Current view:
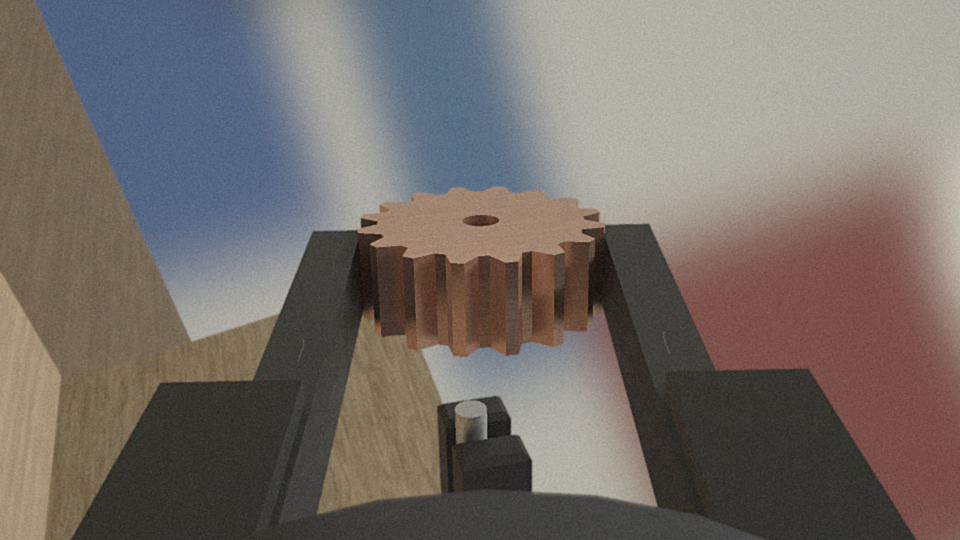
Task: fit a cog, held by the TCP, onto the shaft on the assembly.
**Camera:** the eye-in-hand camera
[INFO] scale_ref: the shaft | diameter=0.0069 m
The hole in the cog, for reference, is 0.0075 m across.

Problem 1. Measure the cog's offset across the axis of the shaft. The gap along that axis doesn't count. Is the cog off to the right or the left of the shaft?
It's off to the right.
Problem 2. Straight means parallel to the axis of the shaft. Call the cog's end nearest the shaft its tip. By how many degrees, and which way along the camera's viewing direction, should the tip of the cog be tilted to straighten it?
3.5° away from the camera
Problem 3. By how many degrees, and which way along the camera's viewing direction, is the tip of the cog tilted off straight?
3.5° toward the camera
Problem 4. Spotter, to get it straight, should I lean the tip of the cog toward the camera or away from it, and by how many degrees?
Away from the camera, 3.5°
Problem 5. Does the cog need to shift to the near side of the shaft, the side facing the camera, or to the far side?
far
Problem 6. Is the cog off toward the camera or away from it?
toward
